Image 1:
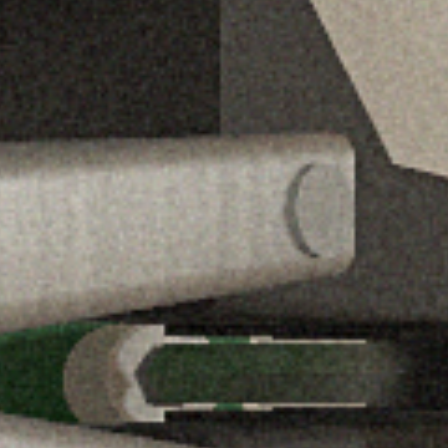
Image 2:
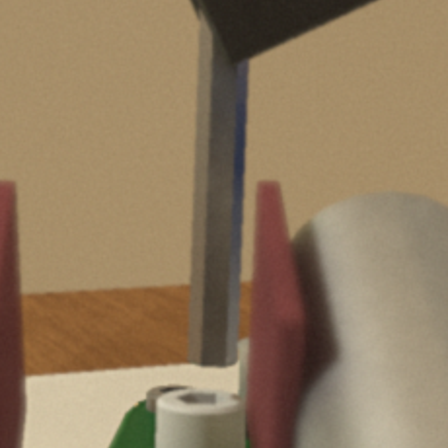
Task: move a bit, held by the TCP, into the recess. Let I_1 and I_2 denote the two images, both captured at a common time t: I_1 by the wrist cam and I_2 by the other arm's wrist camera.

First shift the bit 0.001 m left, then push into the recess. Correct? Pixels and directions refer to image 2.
Not yet. Tilt the bit's back end 3° to the near side, pivoting on its tip. Roll it 6° clockwise, as seen from its back end. Then make that move, and slide it straight in.
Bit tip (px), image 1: x=177, y=373
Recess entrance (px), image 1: x=167, y=377
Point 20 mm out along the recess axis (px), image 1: x=317, y=360
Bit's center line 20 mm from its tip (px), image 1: x=324, y=373
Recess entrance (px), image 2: x=201, y=398
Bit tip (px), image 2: x=212, y=364
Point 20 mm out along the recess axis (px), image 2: x=204, y=187
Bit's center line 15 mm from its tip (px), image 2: x=218, y=204
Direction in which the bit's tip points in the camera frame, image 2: [-0.03, 1.00, 0.08]
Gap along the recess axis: 0.003 m
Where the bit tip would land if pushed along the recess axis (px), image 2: x=211, y=398
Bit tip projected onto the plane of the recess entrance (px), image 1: x=153, y=375
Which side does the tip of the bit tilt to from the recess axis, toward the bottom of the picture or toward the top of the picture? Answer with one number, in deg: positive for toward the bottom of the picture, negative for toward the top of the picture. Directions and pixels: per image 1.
-3
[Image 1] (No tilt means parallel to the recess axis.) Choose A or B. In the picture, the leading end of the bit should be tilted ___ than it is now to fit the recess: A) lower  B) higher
A
